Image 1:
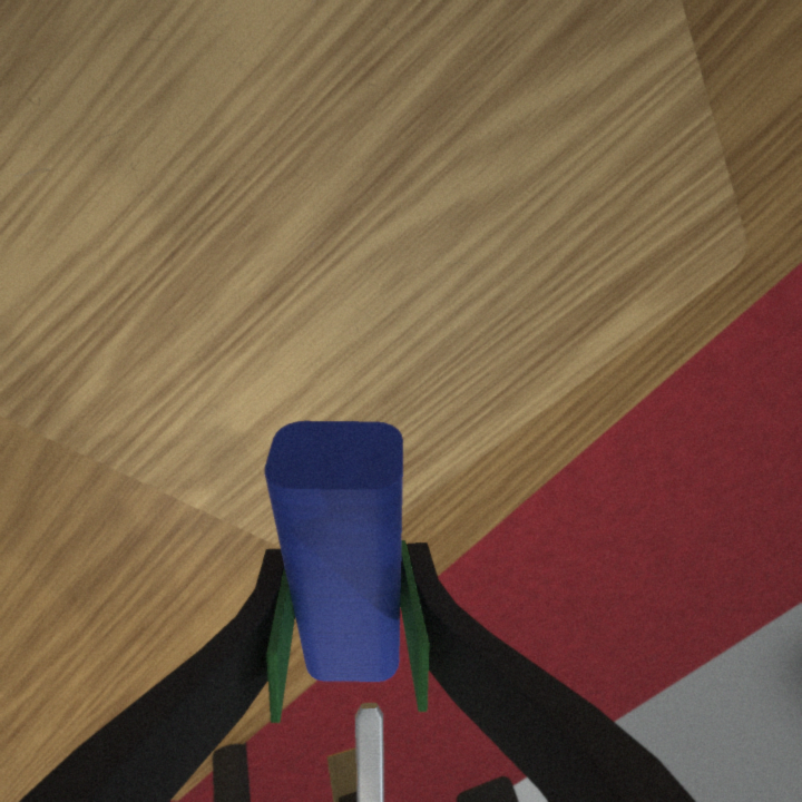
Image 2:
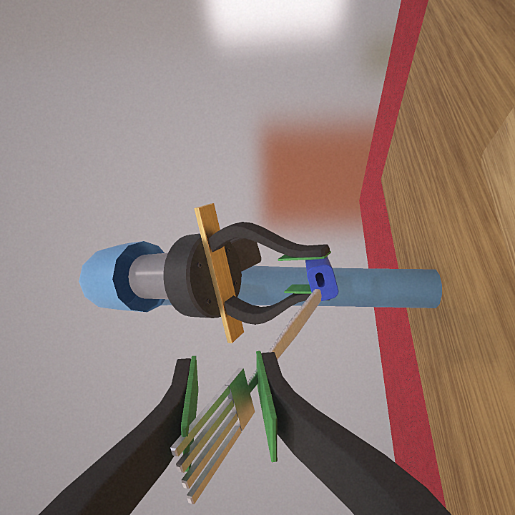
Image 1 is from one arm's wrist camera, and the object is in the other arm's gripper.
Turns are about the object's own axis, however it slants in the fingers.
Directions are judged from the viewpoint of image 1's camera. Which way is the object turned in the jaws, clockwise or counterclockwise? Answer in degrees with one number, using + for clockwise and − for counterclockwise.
14
